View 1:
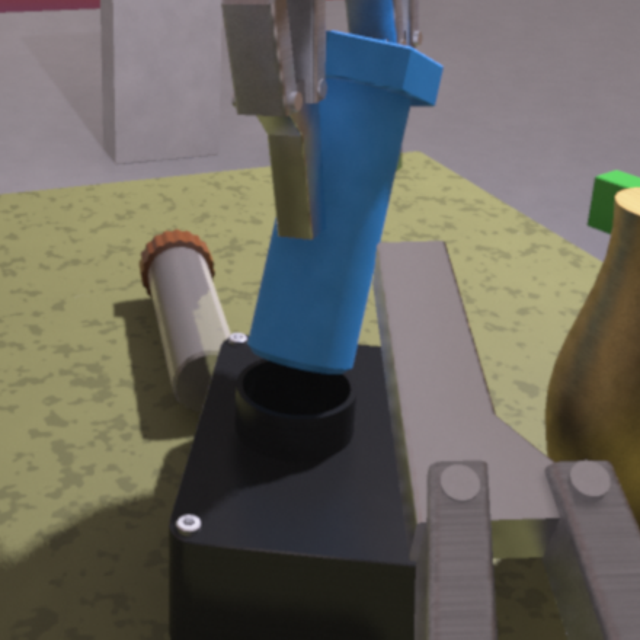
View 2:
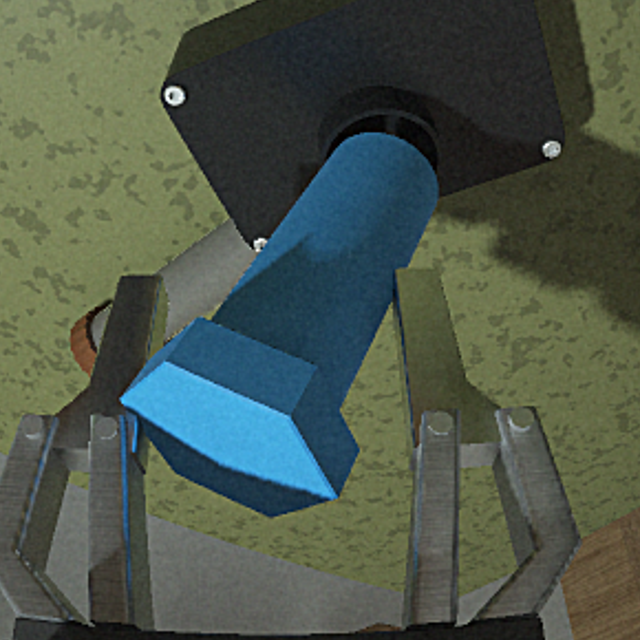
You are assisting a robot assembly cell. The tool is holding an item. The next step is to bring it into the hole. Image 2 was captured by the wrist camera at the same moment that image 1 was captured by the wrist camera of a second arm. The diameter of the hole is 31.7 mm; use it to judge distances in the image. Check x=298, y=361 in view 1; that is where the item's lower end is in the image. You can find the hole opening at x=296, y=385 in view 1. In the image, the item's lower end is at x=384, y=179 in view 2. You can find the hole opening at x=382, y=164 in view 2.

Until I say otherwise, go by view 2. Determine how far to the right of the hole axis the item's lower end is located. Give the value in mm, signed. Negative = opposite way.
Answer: 0.0
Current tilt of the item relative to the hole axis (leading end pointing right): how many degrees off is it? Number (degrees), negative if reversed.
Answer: 23
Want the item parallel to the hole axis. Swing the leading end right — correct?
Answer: no
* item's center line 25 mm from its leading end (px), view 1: x=317, y=276
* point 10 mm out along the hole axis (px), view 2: x=385, y=184
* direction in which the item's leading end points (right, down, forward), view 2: [0.37, -0.59, 0.72]
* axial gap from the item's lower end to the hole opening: 7.9 mm
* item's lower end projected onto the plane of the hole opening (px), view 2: x=381, y=163
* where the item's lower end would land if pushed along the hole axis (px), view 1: x=296, y=385
